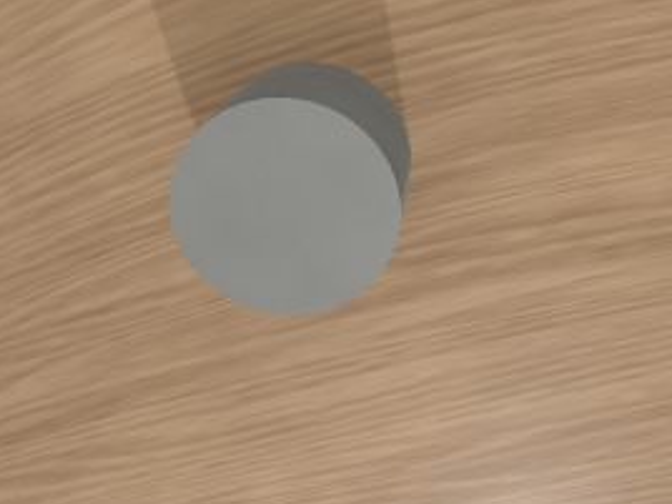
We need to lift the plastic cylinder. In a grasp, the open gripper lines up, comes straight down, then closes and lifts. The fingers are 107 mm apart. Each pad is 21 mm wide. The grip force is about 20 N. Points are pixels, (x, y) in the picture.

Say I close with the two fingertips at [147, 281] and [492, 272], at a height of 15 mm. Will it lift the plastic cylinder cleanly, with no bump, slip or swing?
No.
